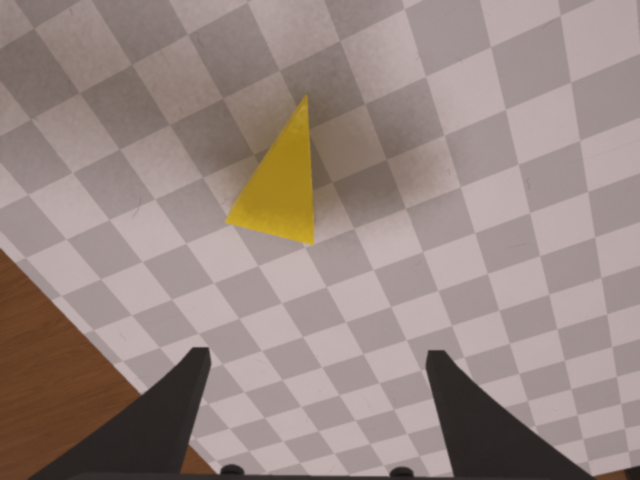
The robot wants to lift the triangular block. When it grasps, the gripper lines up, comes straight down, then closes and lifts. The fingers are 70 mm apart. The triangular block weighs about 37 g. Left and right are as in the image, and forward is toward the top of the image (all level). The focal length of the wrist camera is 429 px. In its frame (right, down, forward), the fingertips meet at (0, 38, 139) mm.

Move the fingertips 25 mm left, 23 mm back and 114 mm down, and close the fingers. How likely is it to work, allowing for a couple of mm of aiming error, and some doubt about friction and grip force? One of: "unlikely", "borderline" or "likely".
borderline

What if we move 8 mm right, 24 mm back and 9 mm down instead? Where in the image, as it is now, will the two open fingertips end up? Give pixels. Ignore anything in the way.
(246, 386) and (435, 388)

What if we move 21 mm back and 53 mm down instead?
(242, 303) and (396, 305)

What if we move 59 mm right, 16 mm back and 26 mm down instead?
(381, 338) and (559, 340)

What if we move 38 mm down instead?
(232, 285) and (406, 287)
